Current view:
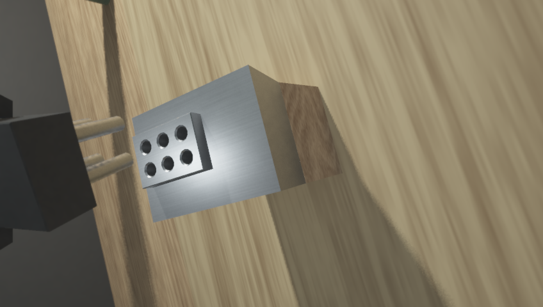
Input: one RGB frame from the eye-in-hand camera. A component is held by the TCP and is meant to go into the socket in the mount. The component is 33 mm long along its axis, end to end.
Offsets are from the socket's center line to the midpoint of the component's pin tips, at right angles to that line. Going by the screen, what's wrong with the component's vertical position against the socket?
It's high
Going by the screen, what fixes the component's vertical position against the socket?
Bring it lower
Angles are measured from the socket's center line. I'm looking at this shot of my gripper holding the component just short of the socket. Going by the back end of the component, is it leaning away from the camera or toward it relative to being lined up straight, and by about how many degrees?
Toward the camera, 7°
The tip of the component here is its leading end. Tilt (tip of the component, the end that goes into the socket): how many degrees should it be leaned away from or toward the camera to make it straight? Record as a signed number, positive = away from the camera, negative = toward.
-7°
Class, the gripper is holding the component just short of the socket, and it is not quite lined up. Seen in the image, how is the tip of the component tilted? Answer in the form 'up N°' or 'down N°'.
up 17°
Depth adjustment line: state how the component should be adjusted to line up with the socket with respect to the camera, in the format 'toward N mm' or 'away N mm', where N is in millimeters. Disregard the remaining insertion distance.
away 12.8 mm
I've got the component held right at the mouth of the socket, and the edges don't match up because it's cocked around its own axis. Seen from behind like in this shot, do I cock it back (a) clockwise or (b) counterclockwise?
b
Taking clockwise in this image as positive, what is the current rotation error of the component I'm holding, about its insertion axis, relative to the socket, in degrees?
+16°
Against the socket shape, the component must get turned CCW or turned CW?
CCW
